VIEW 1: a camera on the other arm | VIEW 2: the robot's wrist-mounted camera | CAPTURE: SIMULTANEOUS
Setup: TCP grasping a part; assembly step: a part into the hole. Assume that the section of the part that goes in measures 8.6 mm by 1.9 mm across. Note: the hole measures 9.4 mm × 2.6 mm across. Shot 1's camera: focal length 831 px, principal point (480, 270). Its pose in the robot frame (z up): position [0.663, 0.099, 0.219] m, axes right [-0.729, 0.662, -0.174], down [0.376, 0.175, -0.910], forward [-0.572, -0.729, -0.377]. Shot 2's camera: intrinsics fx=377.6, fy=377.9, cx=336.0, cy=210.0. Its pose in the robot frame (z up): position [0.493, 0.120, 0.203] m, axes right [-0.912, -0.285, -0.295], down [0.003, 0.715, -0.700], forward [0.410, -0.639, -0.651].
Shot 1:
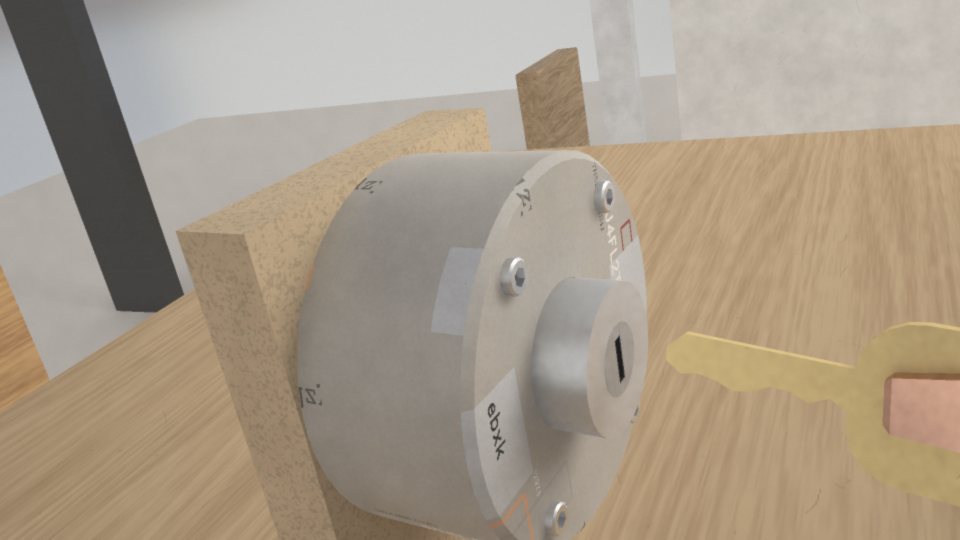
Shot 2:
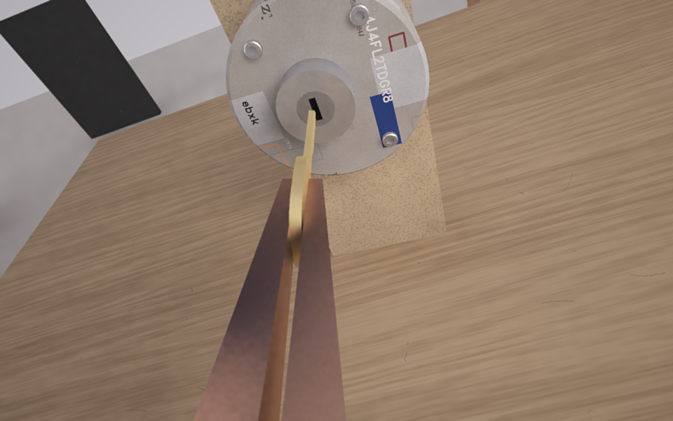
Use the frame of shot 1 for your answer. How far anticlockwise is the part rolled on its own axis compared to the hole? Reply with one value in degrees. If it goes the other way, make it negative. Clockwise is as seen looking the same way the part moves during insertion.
-17
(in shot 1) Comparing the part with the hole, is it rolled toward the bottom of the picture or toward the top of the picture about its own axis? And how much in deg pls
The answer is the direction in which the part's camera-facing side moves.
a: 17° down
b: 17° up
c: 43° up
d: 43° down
b
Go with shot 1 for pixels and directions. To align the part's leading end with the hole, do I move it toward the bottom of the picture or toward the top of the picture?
down
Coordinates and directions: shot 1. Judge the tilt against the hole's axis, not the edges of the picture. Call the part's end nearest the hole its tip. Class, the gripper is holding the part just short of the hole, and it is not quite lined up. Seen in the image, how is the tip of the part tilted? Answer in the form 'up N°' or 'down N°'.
up 6°
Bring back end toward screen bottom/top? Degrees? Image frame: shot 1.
Toward screen top, 6°
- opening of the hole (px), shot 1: (619, 359)
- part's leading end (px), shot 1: (668, 351)
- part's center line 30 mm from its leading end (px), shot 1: (841, 390)
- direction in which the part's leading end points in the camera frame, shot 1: [-0.83, -0.16, 0.53]
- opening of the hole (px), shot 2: (315, 109)
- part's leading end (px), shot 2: (312, 115)
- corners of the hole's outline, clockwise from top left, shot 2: (308, 99), (314, 97), (322, 119), (316, 120)
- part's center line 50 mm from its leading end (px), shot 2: (300, 225)
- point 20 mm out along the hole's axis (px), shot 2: (313, 137)
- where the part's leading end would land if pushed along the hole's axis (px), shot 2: (314, 102)
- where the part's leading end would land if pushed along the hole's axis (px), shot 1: (618, 346)
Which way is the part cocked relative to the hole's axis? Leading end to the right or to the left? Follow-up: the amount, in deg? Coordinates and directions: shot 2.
0°
